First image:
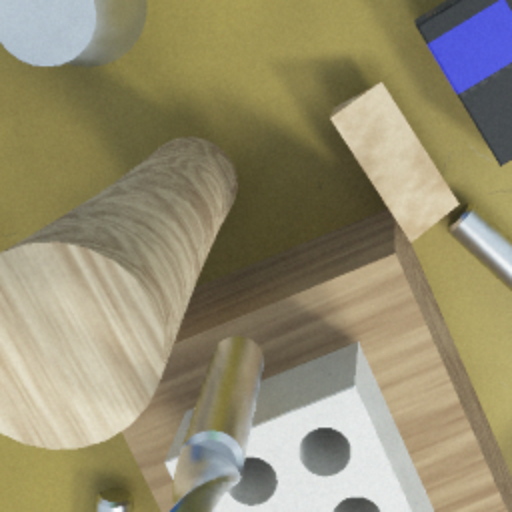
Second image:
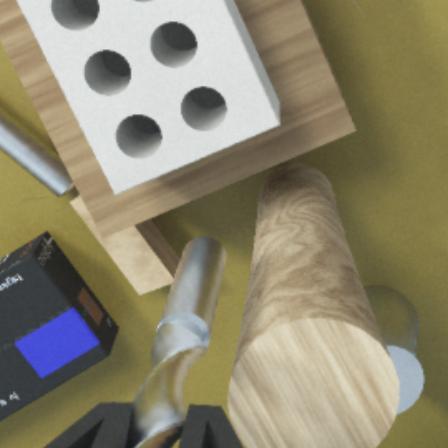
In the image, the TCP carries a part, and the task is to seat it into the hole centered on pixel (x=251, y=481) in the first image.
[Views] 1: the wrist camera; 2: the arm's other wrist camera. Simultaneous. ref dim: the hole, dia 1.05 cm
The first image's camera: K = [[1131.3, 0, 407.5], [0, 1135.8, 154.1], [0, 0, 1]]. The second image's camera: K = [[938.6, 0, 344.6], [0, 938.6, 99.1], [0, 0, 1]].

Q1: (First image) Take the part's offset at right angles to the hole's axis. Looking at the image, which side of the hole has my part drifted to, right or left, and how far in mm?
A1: Left, 9.2 mm
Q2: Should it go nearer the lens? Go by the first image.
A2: No
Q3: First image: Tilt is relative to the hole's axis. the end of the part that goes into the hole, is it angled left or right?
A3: left
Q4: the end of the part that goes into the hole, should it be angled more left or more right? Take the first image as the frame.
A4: right
